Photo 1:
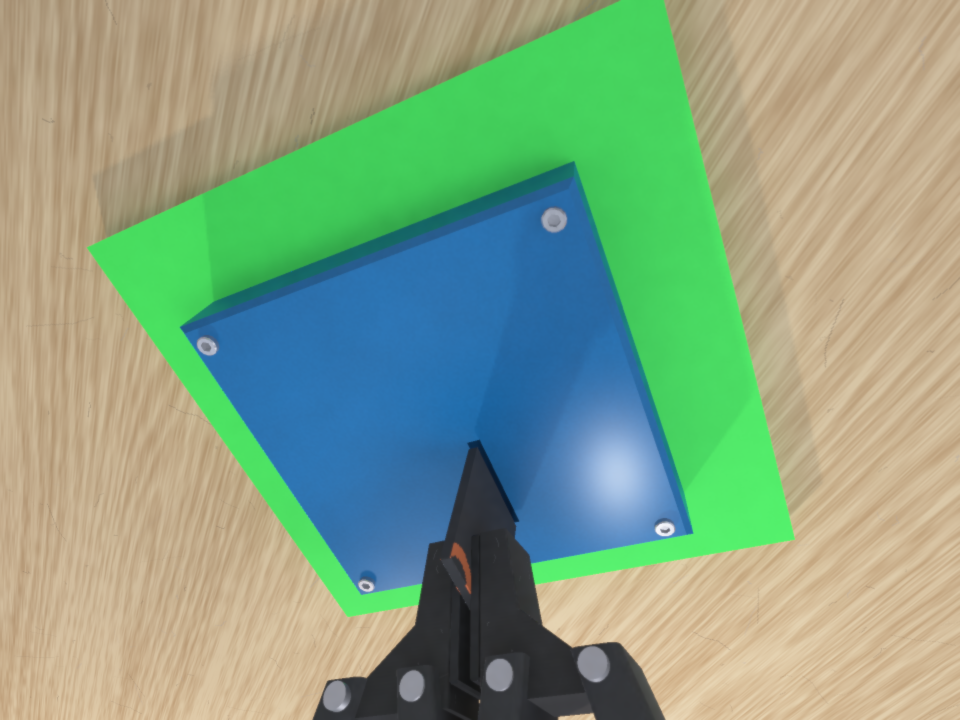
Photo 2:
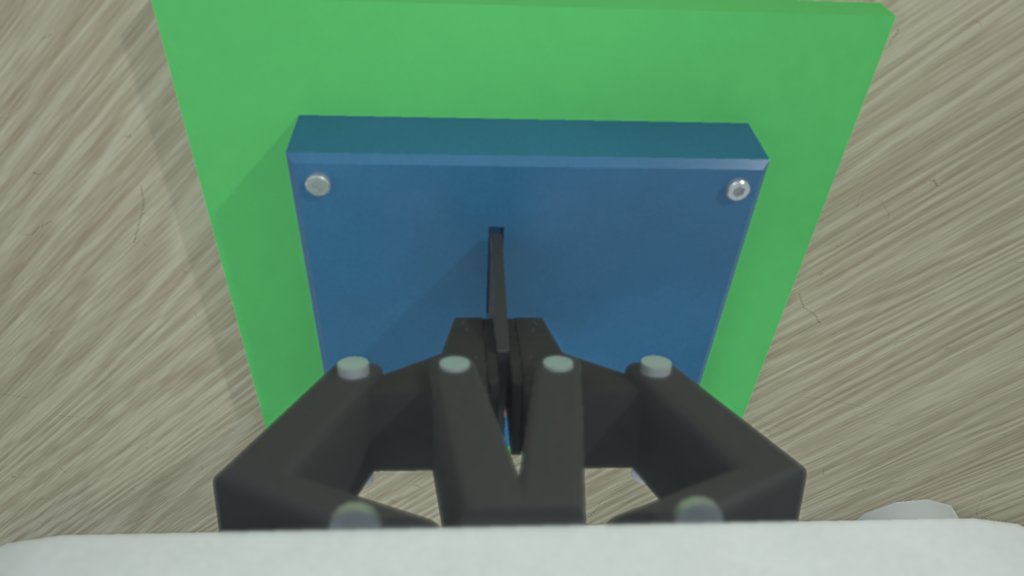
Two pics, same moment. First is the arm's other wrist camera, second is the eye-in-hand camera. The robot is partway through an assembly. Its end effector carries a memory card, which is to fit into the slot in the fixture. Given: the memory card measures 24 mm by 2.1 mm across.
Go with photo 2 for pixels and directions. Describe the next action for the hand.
It's lined up and straight, so slide it straight in.
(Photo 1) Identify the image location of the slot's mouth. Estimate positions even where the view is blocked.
[494, 483]
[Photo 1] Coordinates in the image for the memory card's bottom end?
[493, 488]
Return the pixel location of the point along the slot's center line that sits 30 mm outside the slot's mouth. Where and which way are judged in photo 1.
[474, 588]
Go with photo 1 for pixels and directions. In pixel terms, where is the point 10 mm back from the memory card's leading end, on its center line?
[487, 519]
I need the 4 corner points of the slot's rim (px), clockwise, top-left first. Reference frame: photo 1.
[467, 442], [479, 439], [519, 521], [507, 524]
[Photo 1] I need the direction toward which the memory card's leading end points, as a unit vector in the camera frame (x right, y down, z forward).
[0.14, -0.48, 0.87]
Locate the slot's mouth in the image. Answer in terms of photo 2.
[494, 275]
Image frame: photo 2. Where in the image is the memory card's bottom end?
[494, 280]
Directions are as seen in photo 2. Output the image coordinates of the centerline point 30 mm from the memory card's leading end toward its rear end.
[500, 390]
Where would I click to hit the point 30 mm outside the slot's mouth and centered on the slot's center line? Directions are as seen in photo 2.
[499, 383]
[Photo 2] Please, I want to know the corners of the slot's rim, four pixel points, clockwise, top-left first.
[488, 226], [504, 226], [499, 319], [485, 319]
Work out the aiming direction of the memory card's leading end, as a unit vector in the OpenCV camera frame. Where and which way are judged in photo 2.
[-0.05, -0.65, 0.76]
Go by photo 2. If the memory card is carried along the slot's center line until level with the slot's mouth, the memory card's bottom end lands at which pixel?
[494, 275]
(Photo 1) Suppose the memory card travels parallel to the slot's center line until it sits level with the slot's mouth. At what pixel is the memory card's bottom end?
[494, 483]
